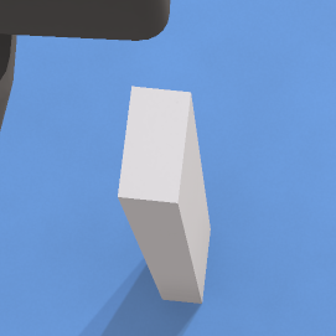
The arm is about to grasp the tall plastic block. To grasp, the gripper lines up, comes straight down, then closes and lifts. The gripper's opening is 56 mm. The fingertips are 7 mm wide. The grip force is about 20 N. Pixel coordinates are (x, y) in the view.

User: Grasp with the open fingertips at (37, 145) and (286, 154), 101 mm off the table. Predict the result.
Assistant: It's held firmly, and lifts cleanly.
